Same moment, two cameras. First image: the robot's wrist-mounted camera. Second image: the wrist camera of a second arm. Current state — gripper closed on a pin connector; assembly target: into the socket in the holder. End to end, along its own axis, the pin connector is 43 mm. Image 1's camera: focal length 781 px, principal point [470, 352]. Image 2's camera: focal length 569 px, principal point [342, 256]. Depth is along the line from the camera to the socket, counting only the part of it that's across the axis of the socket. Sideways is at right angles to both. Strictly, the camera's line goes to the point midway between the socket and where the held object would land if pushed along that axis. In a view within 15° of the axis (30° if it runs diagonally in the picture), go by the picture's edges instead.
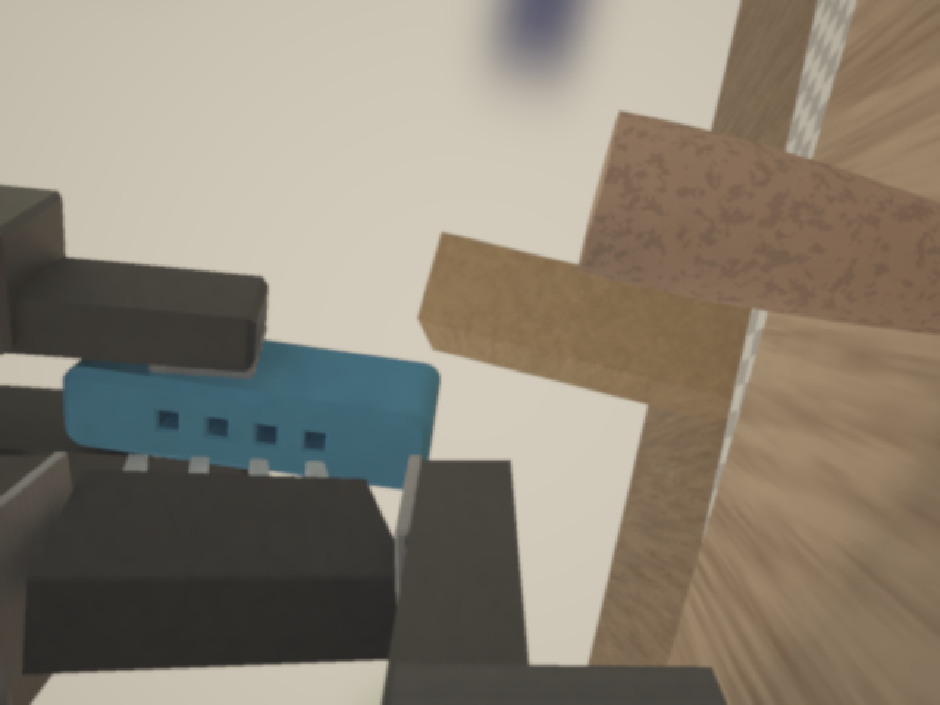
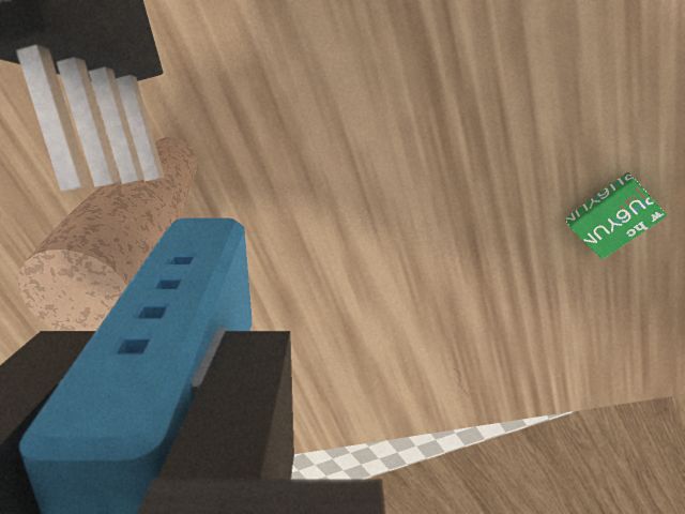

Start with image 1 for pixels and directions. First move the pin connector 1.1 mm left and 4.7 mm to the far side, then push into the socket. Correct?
No. Tilt the pin connector's rear end 9° left and 19° to the far side, pivoting on its tip. Then make that move, and push it straight in.
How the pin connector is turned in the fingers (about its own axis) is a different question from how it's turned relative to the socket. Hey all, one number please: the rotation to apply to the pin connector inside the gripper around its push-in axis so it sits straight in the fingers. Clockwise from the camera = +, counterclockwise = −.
-8°
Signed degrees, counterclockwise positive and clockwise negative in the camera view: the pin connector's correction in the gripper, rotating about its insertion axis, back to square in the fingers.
8°
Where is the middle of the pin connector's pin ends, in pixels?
[229, 466]
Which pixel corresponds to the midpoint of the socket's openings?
[241, 432]
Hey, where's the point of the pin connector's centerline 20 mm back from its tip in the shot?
[229, 521]
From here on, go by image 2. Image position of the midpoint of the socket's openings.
[160, 295]
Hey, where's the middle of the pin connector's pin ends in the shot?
[121, 182]
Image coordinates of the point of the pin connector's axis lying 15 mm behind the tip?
[88, 71]
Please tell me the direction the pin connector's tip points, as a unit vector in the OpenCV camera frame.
[0.23, 0.96, 0.16]
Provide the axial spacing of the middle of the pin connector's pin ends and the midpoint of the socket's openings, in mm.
16.1
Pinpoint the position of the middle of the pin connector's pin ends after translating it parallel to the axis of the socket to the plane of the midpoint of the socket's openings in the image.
[139, 285]
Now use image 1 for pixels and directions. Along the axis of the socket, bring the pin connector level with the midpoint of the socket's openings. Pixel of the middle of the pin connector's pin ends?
[260, 414]
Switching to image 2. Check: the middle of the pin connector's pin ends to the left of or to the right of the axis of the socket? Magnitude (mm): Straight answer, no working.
2.5 mm left
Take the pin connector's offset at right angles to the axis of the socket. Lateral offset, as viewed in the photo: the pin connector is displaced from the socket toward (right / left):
Left
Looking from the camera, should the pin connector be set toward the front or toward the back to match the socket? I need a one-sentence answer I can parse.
It should be set toward the front.
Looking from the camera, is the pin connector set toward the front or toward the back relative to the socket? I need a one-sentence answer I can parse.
It is set toward the back.
